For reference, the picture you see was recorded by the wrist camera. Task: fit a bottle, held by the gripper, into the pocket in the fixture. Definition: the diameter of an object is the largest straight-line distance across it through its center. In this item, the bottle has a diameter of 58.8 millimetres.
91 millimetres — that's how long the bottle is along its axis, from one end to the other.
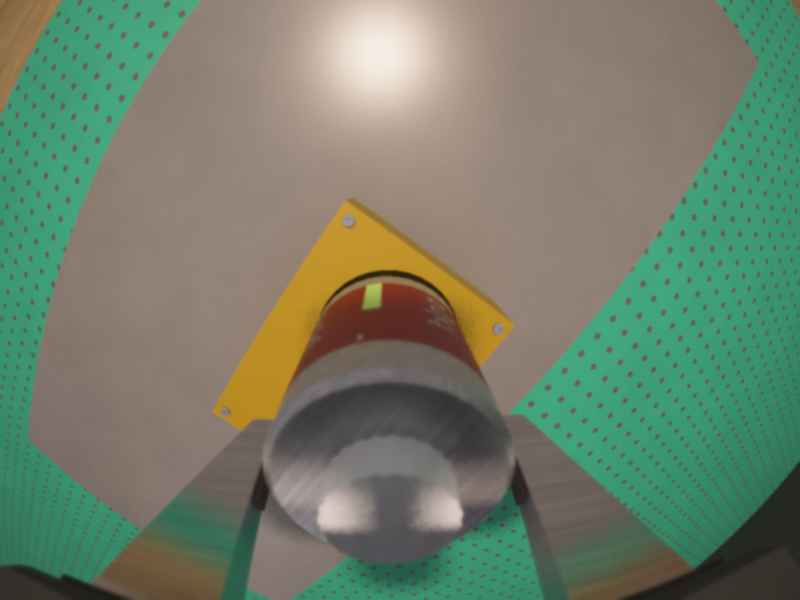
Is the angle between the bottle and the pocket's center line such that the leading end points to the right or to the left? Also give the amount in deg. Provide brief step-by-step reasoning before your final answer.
Leading end at (387, 346)
50 mm back along its center line: (388, 416)
If it were straight, that would be at (389, 416)
The difference has a component of 0.9 px to the left
At about 3.49 px/mm, that's 0.9 / 3.49 = 0.3 mm
Its back end leans asin(0.3 / 50) = 0° that way
Answer: 0°
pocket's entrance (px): (388, 340)
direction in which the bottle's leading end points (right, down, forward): [-0.03, -0.29, 0.96]
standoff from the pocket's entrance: 6.7 mm
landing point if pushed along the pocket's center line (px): (387, 340)
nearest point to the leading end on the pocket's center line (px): (388, 346)
